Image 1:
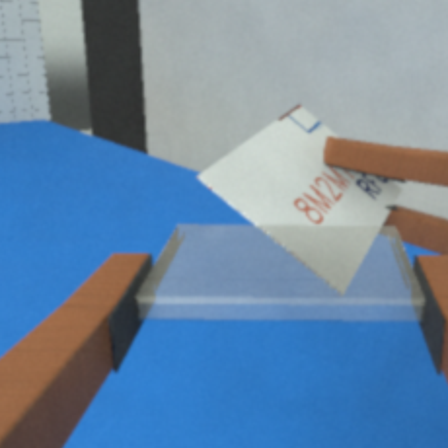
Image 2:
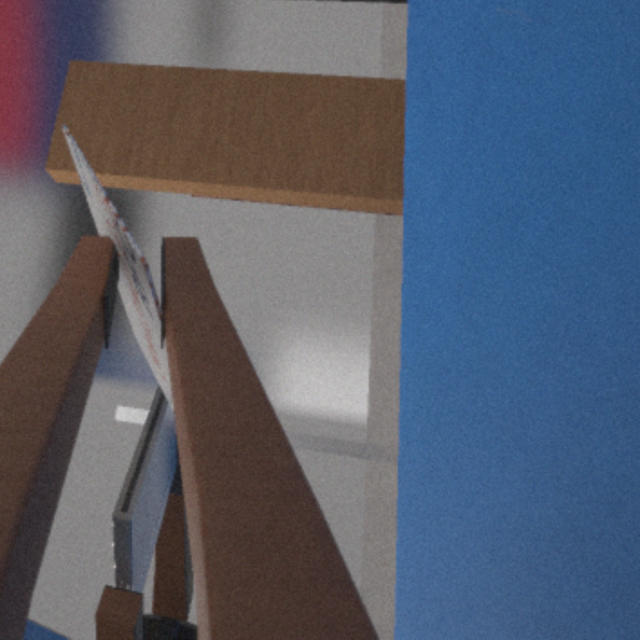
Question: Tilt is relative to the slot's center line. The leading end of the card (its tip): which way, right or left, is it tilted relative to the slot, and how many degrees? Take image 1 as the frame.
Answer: Left, 18°
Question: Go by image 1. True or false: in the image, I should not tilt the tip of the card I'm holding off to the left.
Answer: True
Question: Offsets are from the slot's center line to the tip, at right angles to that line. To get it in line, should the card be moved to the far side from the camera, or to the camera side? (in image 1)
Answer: To the camera side, 5.0 mm.
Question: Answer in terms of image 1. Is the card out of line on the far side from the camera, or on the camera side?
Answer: On the far side from the camera, 5.0 mm.
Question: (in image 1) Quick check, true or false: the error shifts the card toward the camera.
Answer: False
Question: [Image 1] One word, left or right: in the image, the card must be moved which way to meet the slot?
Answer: right
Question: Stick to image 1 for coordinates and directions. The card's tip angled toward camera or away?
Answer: away
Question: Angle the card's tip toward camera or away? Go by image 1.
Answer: toward
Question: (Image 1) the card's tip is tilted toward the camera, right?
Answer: no
